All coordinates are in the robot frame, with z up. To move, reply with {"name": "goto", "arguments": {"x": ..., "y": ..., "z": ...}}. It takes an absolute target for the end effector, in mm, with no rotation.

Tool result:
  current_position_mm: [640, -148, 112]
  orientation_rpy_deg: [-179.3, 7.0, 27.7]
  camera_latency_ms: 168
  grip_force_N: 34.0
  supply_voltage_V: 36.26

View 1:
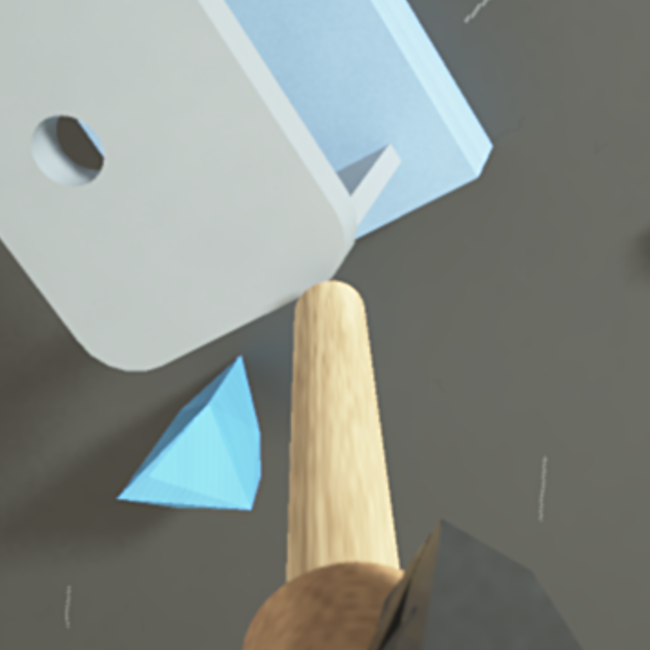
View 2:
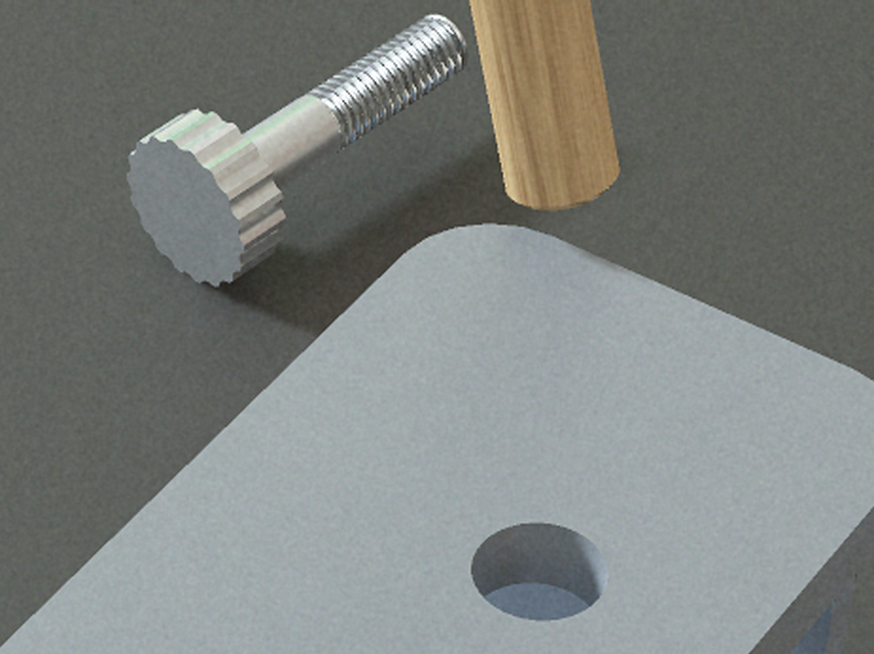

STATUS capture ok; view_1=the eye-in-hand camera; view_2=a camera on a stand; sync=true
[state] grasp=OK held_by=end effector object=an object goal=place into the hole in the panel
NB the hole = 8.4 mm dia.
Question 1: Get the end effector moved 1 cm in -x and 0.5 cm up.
{"name": "goto", "arguments": {"x": 630, "y": -148, "z": 117}}
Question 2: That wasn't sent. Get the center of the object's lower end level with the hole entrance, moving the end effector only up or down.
{"name": "goto", "arguments": {"x": 640, "y": -148, "z": 110}}
